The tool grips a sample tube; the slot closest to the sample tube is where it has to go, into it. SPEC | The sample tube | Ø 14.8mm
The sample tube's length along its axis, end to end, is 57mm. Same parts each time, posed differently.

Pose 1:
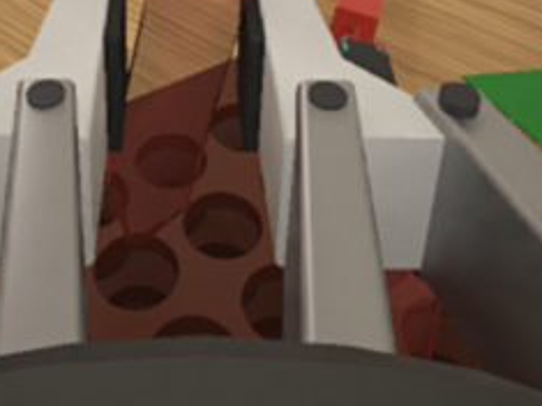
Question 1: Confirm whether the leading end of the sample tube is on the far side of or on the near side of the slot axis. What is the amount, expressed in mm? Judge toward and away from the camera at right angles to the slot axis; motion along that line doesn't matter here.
near side, 0.1 mm
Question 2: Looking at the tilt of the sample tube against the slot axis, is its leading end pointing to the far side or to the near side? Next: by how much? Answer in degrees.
far side, 3 degrees
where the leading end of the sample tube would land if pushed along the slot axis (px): (136, 270)

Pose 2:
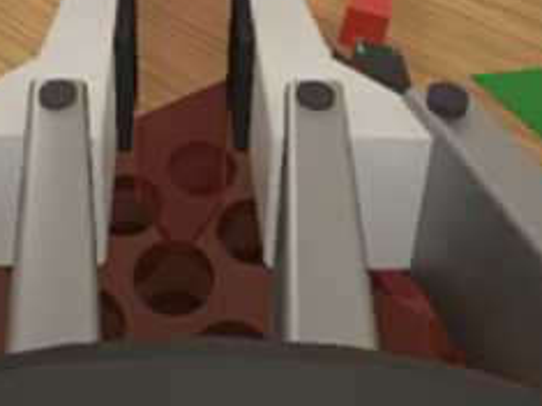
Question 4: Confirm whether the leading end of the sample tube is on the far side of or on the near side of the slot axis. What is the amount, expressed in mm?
near side, 4.6 mm
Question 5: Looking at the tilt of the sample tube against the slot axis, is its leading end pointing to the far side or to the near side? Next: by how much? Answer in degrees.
0 degrees
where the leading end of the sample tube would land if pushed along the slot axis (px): (179, 299)

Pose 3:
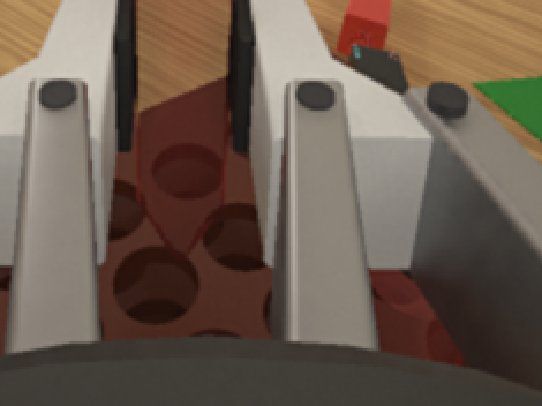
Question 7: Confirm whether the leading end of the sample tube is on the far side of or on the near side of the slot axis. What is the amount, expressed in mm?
near side, 0.1 mm
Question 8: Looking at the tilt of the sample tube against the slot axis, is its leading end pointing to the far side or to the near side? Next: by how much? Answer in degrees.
far side, 1 degree
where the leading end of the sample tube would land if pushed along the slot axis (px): (180, 283)

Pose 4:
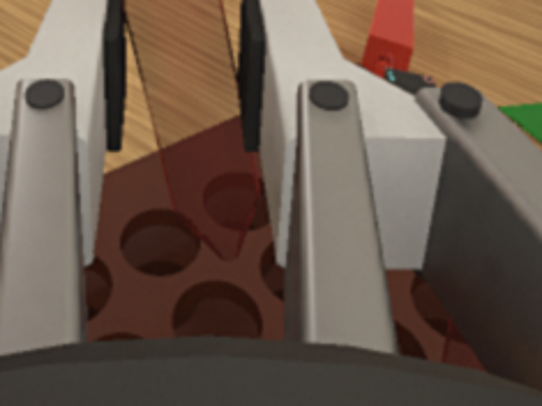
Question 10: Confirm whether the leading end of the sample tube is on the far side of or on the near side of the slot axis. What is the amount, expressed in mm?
far side, 4.7 mm
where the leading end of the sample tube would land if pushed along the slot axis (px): (227, 296)

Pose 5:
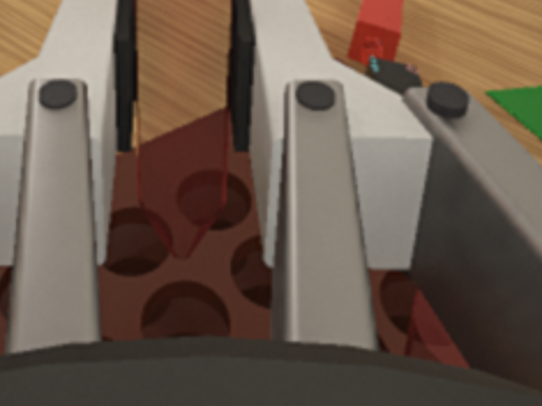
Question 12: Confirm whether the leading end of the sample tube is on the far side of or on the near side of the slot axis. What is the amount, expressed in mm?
far side, 5.3 mm
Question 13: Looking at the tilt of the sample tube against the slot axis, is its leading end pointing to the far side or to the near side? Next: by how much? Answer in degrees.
0 degrees
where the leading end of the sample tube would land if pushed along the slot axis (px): (180, 292)

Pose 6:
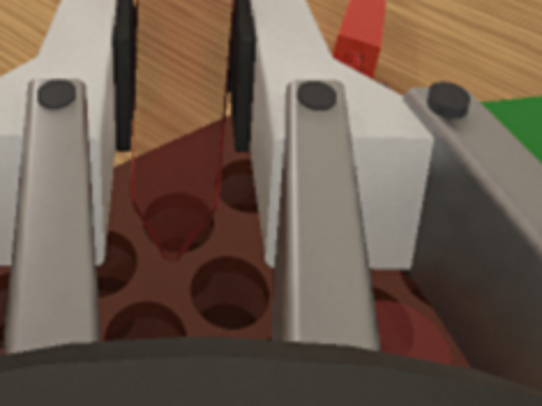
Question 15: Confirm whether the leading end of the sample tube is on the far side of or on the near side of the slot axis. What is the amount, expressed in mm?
far side, 0.4 mm
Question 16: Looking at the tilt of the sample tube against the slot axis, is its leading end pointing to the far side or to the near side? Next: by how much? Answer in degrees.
near side, 1 degree
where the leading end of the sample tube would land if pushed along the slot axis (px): (171, 338)

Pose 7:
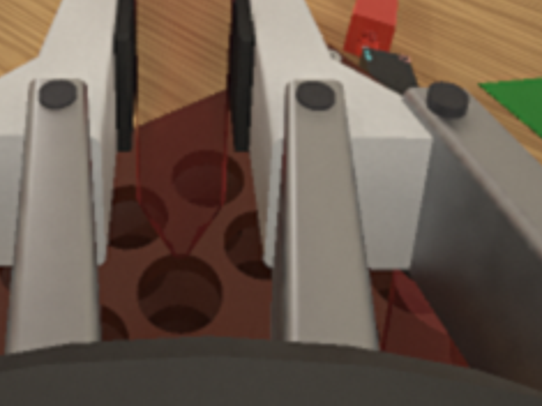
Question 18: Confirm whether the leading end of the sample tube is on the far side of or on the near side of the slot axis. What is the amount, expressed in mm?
0.0 mm
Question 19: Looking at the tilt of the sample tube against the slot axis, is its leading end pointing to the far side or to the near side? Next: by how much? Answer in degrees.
0 degrees
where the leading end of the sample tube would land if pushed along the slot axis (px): (179, 291)

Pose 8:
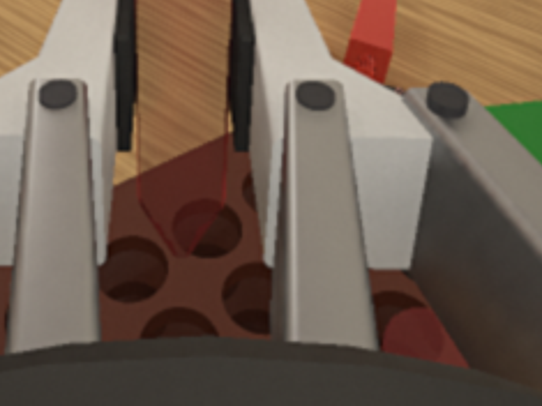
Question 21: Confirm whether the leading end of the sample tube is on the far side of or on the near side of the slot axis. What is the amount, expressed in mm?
far side, 0.3 mm
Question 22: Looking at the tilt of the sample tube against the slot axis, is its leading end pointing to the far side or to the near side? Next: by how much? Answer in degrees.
0 degrees
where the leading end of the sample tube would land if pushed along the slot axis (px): (179, 344)
